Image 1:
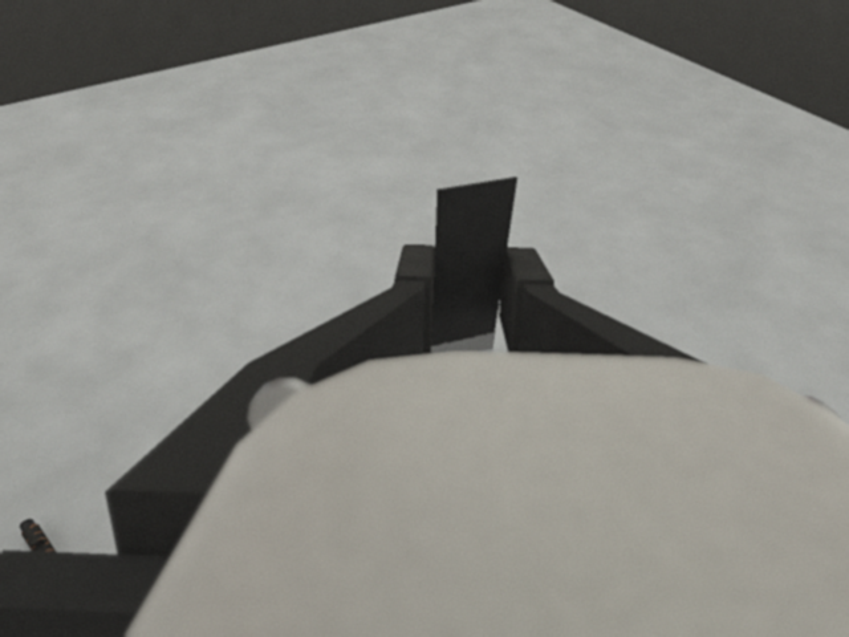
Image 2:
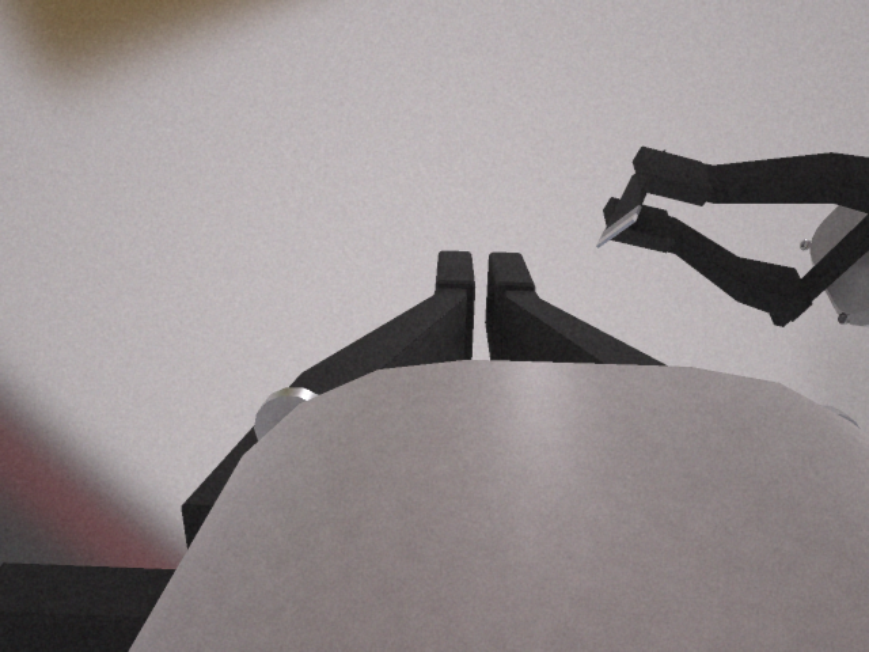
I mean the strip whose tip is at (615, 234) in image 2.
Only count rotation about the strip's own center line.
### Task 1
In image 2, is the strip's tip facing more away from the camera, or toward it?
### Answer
Toward

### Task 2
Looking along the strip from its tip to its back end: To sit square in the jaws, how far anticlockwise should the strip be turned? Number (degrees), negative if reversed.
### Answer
19

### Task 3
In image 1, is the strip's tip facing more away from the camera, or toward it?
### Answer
Away
